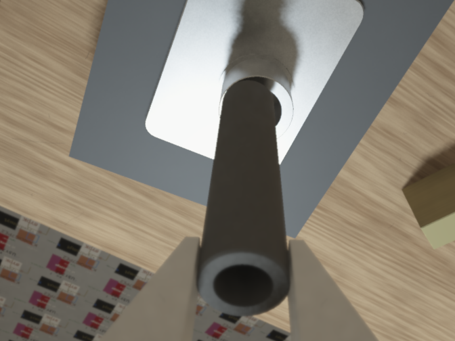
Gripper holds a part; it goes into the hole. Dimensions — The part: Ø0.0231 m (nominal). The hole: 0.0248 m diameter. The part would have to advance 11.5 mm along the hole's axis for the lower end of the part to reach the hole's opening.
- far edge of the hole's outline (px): [255, 135]
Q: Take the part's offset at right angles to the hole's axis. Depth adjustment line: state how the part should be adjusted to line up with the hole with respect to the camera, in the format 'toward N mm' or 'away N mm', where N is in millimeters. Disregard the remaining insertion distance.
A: away 8 mm
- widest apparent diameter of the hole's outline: 52 px
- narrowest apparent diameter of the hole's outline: 48 px
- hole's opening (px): [256, 112]
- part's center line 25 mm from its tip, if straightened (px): [247, 130]
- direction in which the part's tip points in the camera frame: [0.03, -0.56, 0.83]
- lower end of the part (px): [247, 105]
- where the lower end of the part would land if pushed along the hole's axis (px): [248, 95]
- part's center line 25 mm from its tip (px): [247, 130]
